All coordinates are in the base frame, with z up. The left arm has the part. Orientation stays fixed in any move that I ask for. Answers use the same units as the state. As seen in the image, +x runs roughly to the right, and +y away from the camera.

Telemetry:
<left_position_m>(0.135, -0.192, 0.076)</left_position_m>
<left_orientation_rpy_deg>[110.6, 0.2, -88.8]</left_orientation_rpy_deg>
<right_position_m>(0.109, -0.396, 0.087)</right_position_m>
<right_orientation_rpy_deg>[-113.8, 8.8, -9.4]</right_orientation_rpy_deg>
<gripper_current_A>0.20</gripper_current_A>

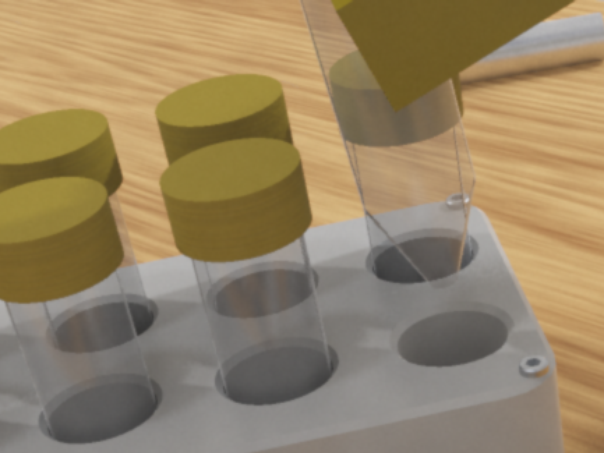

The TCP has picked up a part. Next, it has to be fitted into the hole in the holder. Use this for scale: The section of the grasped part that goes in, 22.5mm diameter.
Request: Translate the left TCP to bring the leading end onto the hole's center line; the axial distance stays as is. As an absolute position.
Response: (0.135, -0.192, 0.076)
